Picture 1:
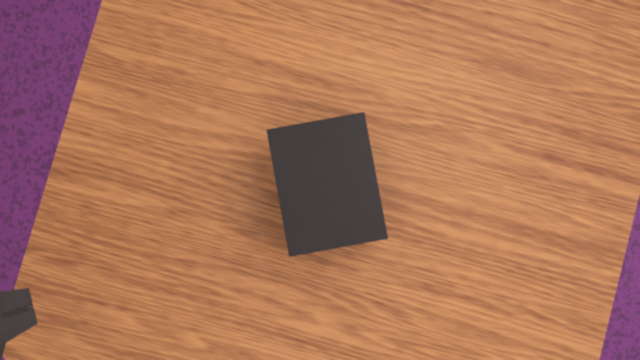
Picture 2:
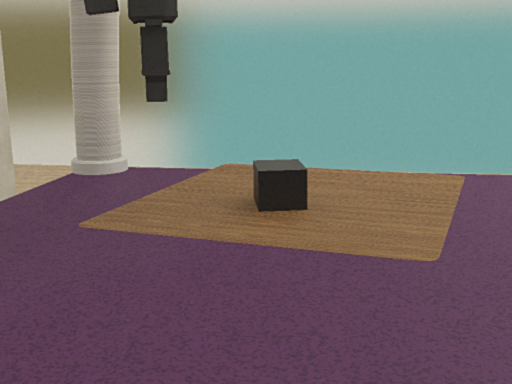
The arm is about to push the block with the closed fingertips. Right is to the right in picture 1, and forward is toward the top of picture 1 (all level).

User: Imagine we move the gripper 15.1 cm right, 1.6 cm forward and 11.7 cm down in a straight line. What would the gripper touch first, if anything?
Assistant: The block
